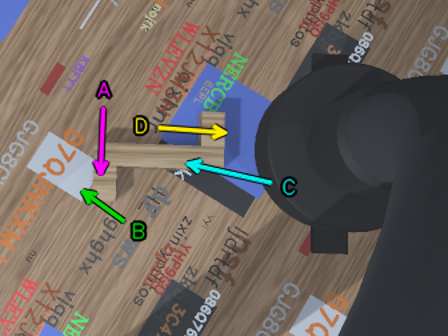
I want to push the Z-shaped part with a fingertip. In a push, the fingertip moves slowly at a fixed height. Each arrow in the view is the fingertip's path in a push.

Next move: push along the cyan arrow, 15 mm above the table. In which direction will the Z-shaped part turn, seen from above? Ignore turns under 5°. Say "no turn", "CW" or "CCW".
no turn
